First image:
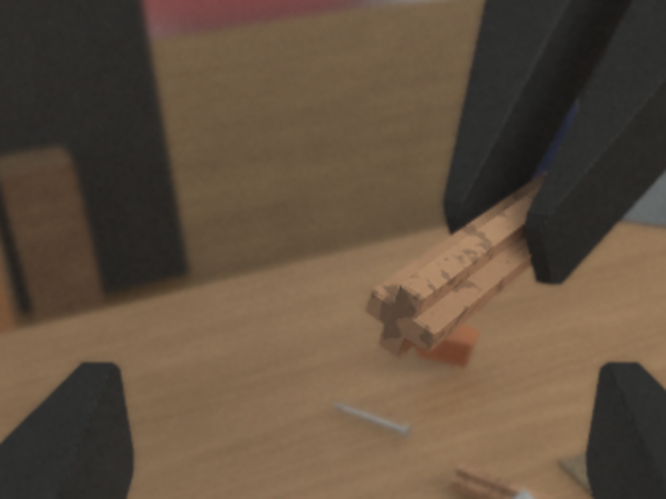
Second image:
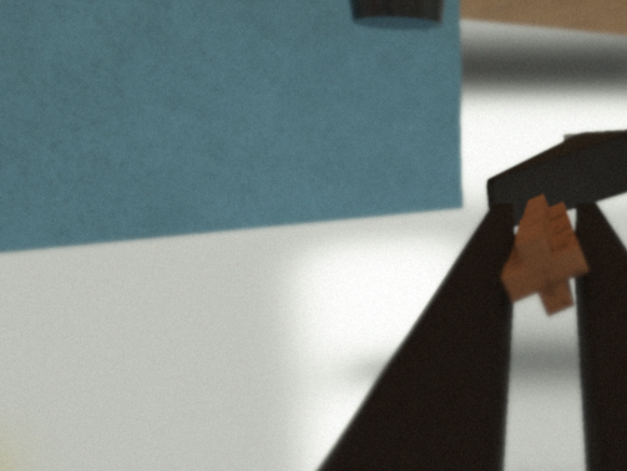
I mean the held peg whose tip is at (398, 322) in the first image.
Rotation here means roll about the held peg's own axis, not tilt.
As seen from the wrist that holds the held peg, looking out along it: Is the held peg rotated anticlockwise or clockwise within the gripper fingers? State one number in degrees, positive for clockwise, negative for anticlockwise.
-23
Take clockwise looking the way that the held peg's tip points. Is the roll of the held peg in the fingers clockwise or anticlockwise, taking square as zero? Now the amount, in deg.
Anticlockwise, 23°
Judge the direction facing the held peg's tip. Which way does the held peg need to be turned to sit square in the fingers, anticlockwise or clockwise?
Anticlockwise
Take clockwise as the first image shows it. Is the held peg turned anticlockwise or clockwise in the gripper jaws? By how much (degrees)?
Clockwise, 23°
